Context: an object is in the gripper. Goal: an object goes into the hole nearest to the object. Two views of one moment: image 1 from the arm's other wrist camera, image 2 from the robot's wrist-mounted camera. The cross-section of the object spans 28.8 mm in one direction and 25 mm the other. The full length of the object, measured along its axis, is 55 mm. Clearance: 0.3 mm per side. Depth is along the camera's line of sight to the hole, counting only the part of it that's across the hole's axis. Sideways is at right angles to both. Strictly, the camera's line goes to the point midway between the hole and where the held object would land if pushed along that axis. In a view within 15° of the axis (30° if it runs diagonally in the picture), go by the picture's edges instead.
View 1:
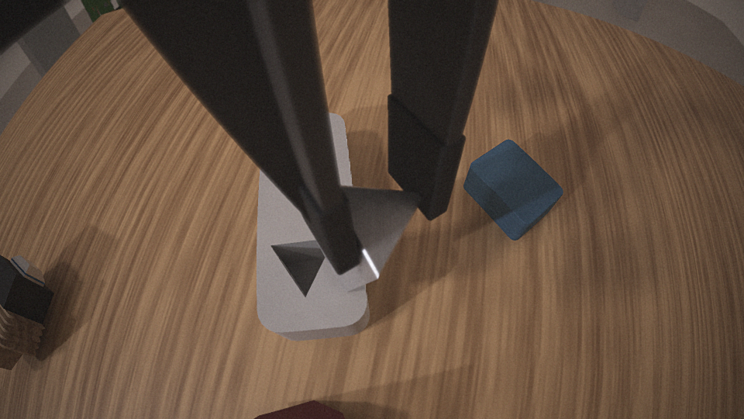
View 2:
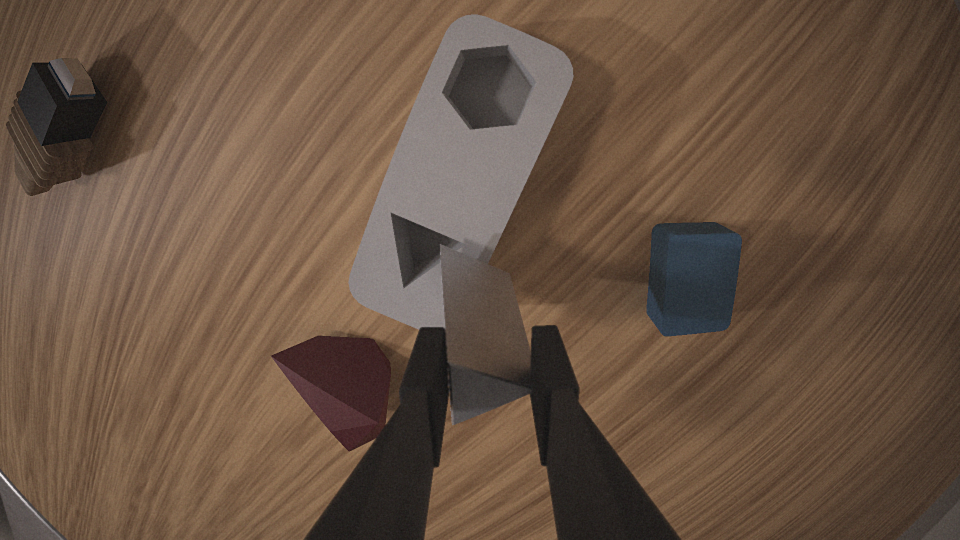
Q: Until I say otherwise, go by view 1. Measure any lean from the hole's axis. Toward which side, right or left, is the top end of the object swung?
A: right

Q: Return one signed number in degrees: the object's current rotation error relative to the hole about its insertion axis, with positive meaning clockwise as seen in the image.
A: 6.3

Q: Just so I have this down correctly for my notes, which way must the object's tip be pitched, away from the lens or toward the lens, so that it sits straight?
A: Toward

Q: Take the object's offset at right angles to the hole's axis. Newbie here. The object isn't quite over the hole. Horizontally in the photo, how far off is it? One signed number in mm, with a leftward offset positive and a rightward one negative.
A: -17.4 mm
